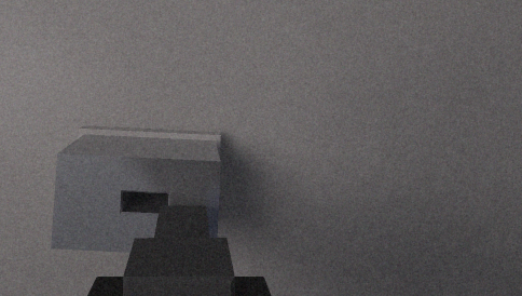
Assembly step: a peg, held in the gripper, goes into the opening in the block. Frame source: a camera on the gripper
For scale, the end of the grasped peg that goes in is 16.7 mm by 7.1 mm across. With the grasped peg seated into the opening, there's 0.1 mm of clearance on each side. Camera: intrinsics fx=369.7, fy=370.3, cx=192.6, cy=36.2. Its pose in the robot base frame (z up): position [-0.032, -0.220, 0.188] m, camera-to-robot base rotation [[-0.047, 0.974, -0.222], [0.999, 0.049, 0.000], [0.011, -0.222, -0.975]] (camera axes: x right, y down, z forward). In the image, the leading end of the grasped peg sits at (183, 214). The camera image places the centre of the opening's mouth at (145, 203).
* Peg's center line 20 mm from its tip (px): (182, 242)
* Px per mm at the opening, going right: 2.7
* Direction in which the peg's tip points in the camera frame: [-0.01, 0.05, 1.00]
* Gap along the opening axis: 2 mm
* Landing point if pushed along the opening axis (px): (183, 212)
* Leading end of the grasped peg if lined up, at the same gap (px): (144, 205)
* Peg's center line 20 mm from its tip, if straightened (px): (181, 241)
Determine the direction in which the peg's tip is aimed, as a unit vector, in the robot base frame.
[-0.17, -0.01, -0.99]
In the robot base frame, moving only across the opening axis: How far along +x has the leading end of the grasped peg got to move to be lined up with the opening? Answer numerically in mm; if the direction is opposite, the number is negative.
-2
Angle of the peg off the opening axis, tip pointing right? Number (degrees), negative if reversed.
-1
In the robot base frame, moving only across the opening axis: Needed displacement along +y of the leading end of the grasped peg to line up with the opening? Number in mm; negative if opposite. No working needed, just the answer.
-14
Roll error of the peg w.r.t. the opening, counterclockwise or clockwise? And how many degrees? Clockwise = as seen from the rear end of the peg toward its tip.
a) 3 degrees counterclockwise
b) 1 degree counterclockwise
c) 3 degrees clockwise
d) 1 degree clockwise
a
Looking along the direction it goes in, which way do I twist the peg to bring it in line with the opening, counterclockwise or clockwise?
Twist it 3° clockwise.
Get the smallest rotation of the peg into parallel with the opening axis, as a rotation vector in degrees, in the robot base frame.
[1, 0, 0]
